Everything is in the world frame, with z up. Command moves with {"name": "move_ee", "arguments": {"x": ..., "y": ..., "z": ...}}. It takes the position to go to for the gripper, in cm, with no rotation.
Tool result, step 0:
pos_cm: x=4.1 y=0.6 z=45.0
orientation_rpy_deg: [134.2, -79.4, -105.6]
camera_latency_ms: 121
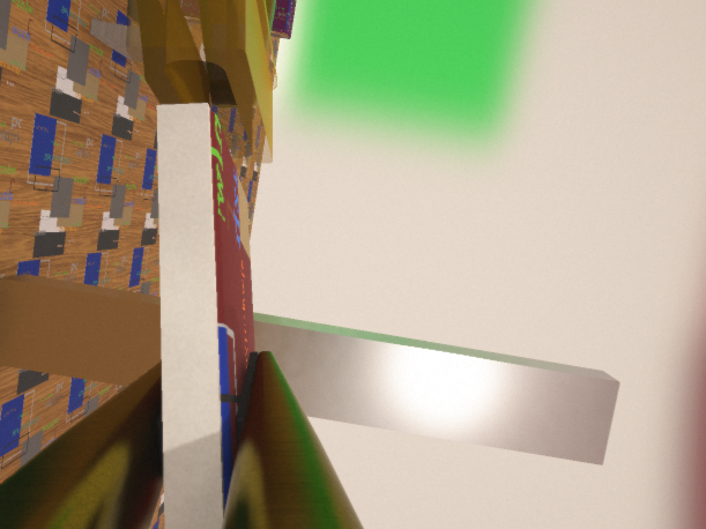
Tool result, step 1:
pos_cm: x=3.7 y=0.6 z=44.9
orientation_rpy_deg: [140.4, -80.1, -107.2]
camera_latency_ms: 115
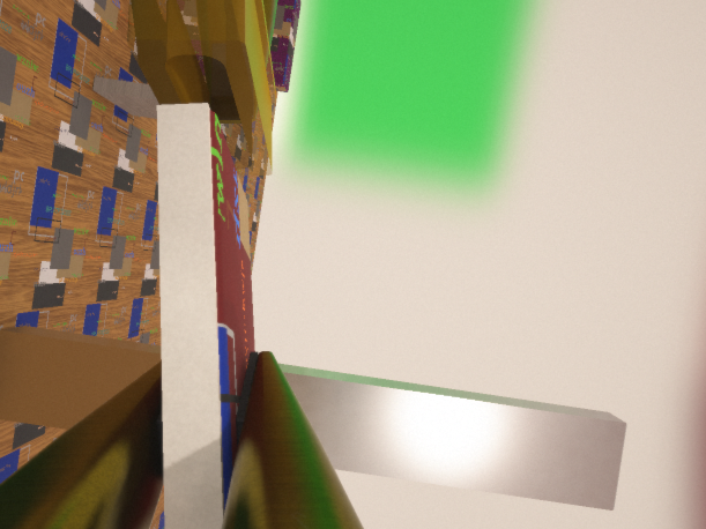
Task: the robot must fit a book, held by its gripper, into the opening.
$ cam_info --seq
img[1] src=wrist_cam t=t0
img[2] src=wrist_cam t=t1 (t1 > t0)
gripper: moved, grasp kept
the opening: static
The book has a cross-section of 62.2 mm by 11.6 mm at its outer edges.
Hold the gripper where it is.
{"name": "move_ee", "arguments": {"x": 3.7, "y": 0.6, "z": 44.9}}
